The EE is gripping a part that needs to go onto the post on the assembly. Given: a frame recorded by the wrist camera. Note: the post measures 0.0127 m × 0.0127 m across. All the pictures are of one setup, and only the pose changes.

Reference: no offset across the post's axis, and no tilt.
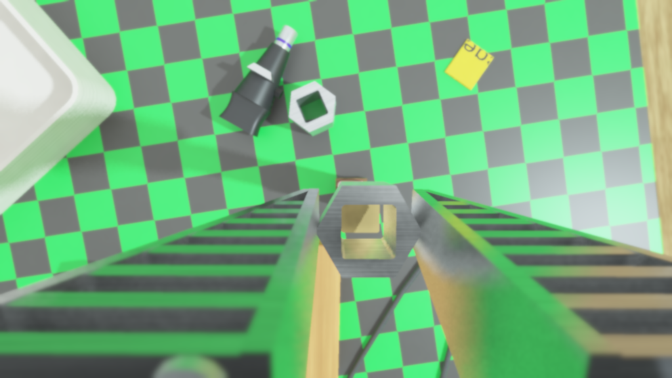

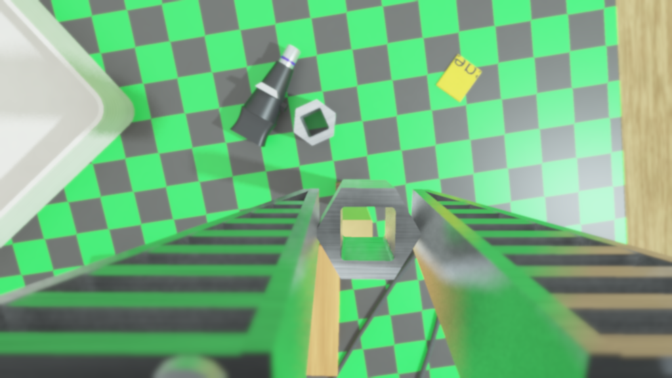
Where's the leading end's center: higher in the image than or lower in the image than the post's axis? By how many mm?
Higher, 16 mm
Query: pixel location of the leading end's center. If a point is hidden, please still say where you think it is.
(363, 215)
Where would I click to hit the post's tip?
(356, 235)
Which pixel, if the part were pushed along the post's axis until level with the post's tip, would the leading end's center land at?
(358, 197)
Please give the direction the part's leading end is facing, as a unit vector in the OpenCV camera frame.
[0.04, -0.10, 0.99]

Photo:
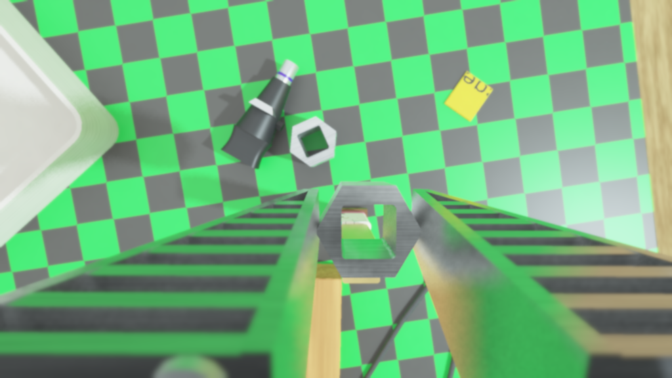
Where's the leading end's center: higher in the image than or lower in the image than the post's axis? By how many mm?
Higher, 17 mm
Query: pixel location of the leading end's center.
(361, 217)
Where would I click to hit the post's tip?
(361, 264)
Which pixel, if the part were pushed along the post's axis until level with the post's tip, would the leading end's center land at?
(359, 213)
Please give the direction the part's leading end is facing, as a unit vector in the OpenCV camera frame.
[0.00, -0.06, 1.00]

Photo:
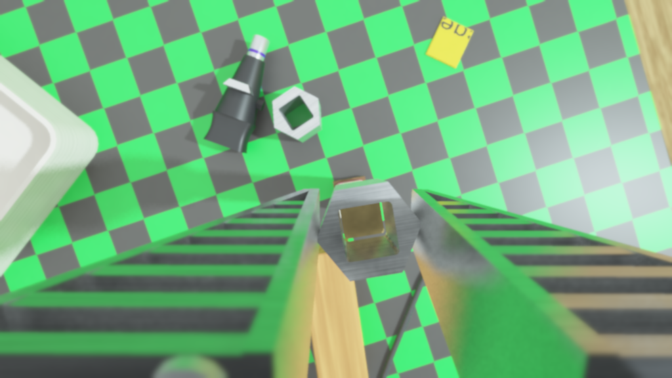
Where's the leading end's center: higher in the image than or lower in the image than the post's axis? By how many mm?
0 mm
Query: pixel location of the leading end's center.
(362, 217)
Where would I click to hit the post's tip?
(361, 216)
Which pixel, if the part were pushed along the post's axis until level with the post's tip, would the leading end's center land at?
(361, 216)
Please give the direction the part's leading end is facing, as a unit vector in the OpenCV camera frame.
[0.01, -0.06, 1.00]

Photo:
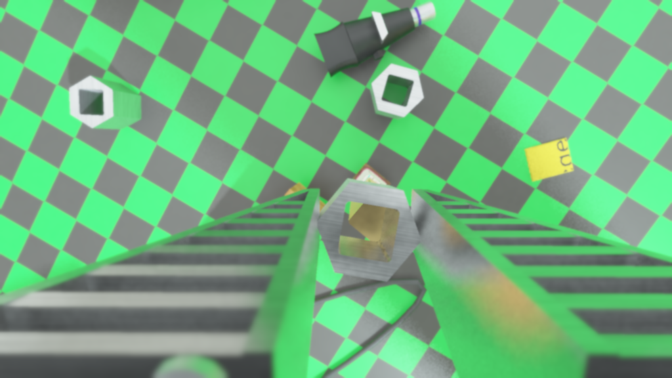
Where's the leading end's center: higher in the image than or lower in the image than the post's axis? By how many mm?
Higher, 1 mm
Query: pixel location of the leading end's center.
(362, 217)
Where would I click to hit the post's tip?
(375, 219)
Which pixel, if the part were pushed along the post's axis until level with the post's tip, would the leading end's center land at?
(361, 214)
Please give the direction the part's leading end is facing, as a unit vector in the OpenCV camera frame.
[0.01, -0.06, 1.00]

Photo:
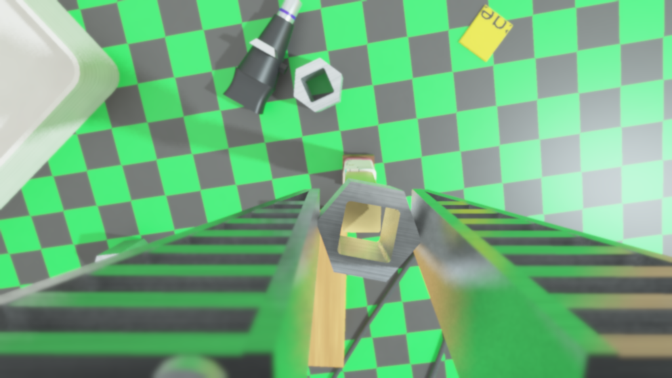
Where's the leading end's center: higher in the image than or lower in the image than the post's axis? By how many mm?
Higher, 2 mm
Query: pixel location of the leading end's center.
(362, 217)
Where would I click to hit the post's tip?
(361, 214)
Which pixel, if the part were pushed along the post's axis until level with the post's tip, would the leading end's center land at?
(361, 209)
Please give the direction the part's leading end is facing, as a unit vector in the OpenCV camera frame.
[0.01, -0.06, 1.00]
